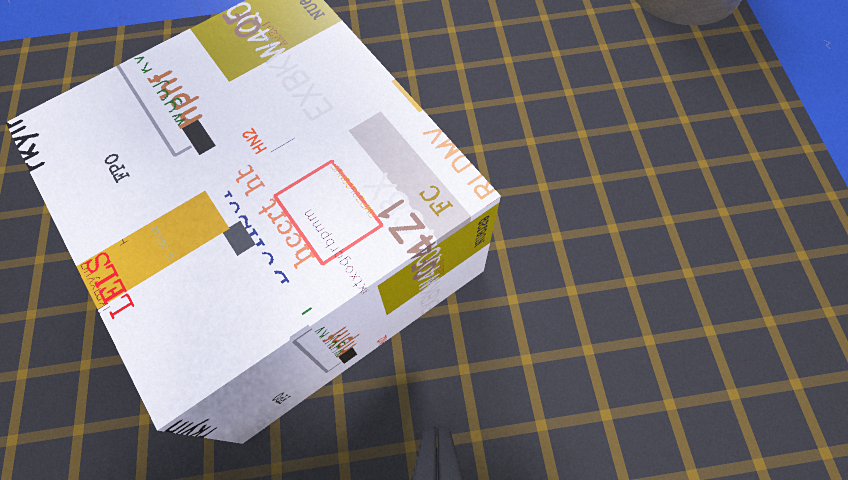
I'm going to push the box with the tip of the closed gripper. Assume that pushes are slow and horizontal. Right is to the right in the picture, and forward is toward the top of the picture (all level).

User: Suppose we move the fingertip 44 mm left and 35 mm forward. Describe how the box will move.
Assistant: It slides, and turns clockwise by about 10° (seen from above).
